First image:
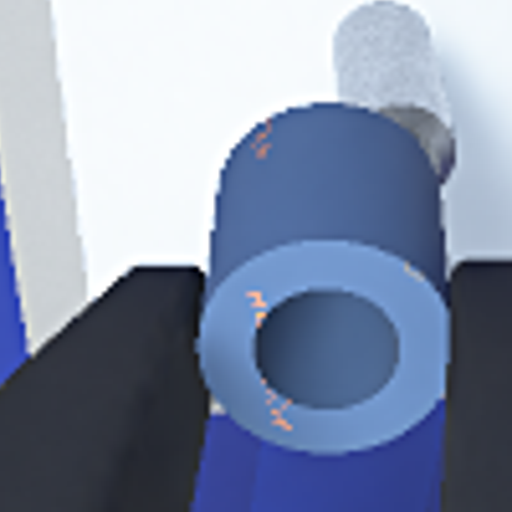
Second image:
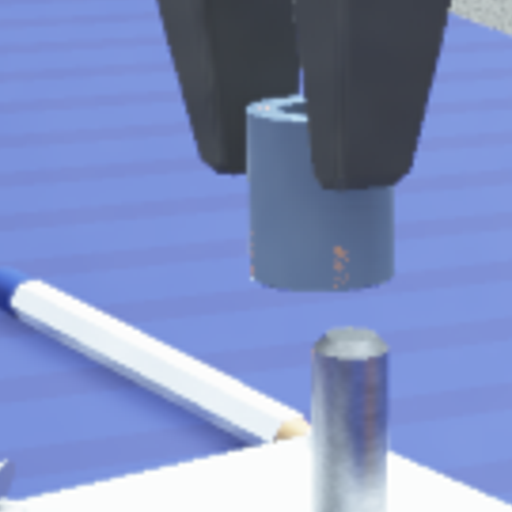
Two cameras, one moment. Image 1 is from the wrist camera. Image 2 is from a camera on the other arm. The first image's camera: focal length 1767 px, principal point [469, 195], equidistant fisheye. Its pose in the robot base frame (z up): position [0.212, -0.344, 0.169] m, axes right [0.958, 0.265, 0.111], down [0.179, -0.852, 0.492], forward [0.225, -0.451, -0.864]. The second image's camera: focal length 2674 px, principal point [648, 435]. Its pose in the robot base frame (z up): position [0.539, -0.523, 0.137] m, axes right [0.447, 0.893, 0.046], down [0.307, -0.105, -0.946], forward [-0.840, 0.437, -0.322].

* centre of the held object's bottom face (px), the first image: [328, 201]
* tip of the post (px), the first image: [401, 164]
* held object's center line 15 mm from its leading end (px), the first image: [327, 303]
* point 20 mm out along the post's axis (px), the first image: [422, 294]
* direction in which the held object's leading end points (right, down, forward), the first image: [-0.06, -0.49, 0.87]
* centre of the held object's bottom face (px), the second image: [322, 276]
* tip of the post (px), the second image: [350, 334]
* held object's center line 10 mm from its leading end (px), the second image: [321, 197]
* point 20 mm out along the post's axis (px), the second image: [352, 177]
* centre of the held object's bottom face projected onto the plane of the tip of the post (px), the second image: [322, 321]
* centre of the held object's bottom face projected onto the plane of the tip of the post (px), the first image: [325, 166]
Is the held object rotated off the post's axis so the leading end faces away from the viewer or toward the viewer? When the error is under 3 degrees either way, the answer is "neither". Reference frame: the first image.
neither
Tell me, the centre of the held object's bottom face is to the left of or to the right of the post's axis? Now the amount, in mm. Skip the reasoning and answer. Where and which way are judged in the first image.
6.3 mm left
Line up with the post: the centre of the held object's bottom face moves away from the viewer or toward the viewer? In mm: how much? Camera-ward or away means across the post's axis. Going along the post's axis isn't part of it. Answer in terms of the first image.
0.7 mm away
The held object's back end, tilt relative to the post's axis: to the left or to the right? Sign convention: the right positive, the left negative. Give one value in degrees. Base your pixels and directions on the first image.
-2.7
